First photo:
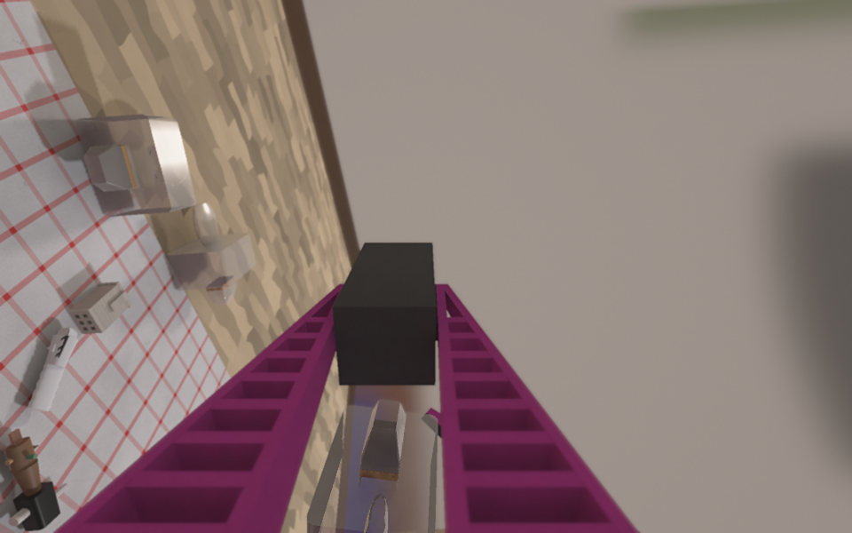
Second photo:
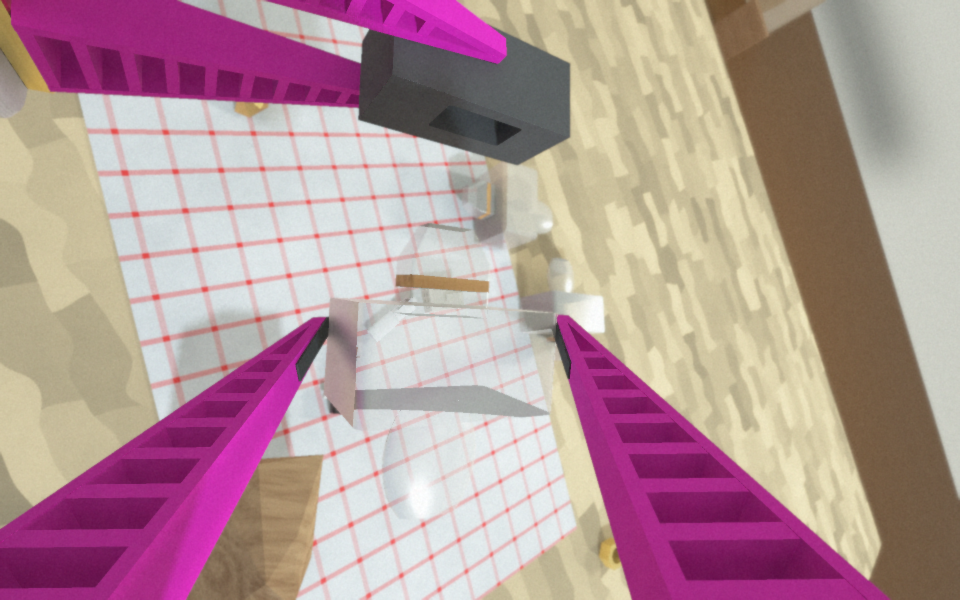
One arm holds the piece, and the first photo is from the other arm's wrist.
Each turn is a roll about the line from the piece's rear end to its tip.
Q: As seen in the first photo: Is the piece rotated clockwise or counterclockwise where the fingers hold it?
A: counterclockwise
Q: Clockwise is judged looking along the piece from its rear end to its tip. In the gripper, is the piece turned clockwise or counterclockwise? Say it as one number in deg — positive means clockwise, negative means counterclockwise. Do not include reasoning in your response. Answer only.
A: 29.2
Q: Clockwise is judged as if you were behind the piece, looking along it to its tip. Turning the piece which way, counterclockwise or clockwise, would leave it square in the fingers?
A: counterclockwise
